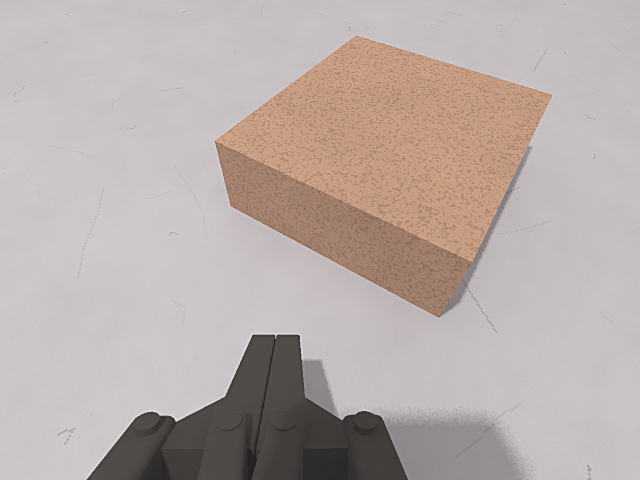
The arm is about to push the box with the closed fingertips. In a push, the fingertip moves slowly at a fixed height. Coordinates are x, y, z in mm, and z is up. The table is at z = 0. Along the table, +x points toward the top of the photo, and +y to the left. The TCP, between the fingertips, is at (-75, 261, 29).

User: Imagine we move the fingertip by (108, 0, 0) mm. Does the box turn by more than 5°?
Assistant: Yes

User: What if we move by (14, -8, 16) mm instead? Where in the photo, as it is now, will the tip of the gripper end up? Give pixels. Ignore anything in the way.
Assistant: (306, 280)

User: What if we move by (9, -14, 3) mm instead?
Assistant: (324, 317)

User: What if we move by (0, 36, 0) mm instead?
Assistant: (148, 350)

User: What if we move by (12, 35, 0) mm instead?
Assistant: (164, 313)

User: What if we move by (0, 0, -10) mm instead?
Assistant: (278, 364)

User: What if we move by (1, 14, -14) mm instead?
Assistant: (235, 366)
